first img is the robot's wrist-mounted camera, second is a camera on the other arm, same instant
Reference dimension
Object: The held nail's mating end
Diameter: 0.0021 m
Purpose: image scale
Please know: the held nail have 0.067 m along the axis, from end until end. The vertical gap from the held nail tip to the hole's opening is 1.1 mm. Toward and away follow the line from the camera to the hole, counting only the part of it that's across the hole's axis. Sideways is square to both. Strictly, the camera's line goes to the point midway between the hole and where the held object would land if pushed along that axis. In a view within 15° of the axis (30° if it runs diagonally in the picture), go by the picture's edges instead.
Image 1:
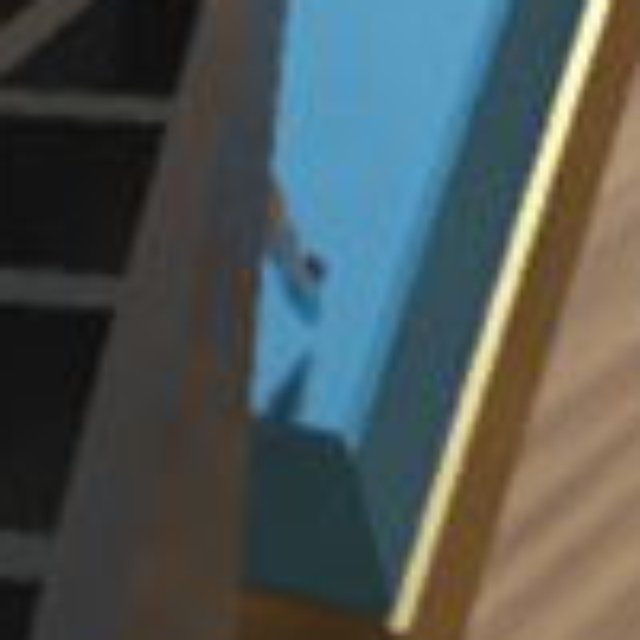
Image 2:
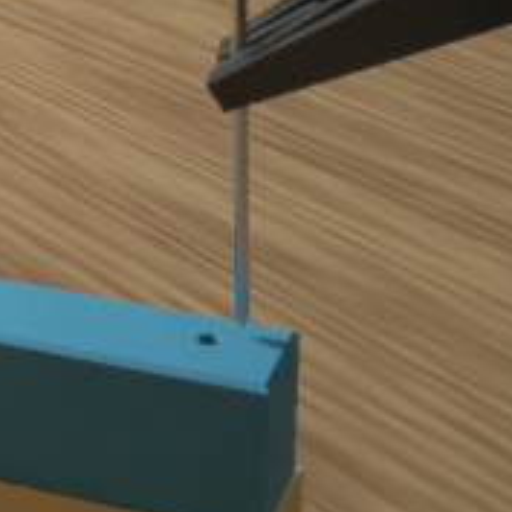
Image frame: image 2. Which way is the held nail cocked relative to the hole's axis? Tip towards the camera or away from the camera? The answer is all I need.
Away
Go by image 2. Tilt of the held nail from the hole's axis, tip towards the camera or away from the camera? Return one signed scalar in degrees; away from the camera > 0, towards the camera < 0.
5
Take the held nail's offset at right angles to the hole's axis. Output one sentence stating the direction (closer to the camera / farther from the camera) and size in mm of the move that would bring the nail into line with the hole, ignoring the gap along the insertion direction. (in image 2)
Move it 1.2 mm closer to the camera.
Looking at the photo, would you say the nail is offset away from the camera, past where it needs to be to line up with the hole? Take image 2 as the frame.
Yes
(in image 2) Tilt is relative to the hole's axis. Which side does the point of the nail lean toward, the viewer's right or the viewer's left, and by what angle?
The viewer's right, 2°
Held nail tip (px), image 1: (314, 327)
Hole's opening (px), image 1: (299, 273)
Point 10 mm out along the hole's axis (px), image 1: (278, 188)
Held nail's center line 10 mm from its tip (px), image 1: (280, 239)
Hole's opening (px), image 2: (209, 339)
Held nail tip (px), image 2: (242, 329)
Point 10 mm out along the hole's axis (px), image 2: (209, 277)
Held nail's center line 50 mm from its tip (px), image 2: (239, 5)
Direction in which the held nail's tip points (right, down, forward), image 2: [0.05, 0.88, 0.48]
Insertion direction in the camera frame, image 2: [0.01, 0.91, 0.41]
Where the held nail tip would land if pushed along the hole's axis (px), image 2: (242, 335)
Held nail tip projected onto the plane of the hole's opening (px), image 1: (316, 335)
